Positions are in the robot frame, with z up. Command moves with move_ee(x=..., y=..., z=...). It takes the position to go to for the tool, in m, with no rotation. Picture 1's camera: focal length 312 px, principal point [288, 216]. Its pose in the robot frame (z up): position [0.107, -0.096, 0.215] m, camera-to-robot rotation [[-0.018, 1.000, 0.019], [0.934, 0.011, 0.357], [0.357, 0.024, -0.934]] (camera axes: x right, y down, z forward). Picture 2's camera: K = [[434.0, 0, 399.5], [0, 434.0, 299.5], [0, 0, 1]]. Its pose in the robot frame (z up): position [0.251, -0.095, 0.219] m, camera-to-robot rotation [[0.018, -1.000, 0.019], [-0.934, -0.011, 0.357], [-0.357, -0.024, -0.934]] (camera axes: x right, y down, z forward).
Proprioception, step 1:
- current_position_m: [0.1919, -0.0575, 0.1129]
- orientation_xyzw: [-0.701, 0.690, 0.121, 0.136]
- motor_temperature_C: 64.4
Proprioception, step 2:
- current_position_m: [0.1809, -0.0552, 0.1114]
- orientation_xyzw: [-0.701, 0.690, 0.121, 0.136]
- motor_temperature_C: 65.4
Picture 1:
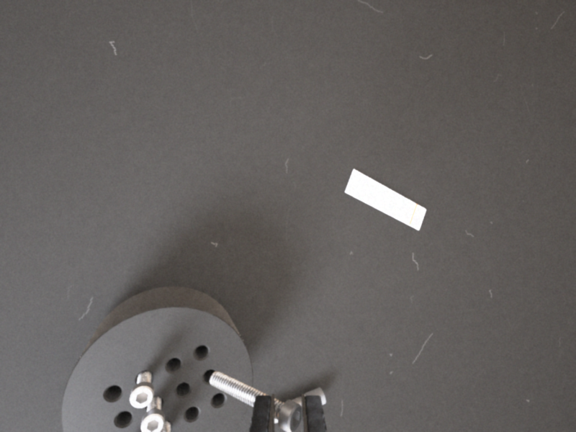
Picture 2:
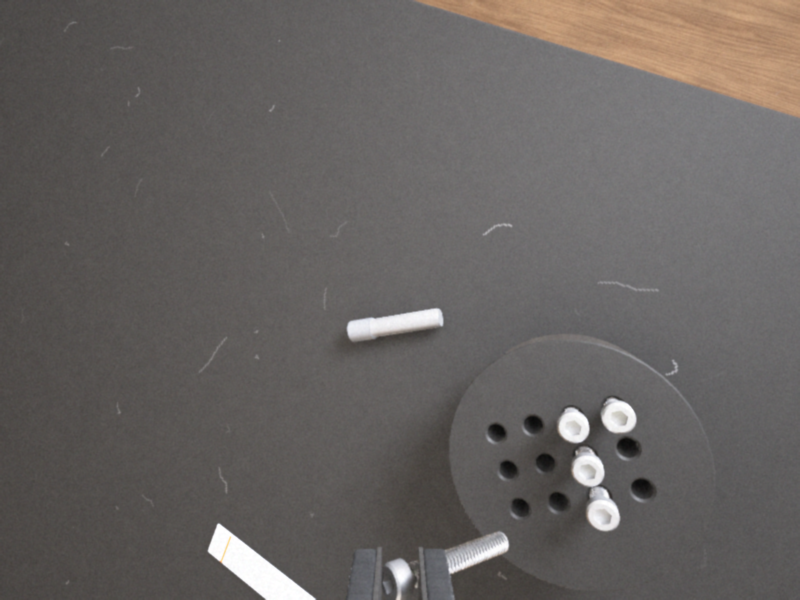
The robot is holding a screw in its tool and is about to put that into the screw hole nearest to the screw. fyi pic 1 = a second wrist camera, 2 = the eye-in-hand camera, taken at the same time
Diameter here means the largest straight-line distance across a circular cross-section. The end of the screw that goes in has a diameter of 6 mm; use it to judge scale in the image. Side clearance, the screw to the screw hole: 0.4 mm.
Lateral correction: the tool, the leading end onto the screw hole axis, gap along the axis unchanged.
move_ee(x=0.1807, y=-0.0582, z=0.1114)
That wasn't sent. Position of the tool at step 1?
[0.1919, -0.0575, 0.1129]
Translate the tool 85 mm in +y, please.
move_ee(x=0.1809, y=0.0298, z=0.1114)
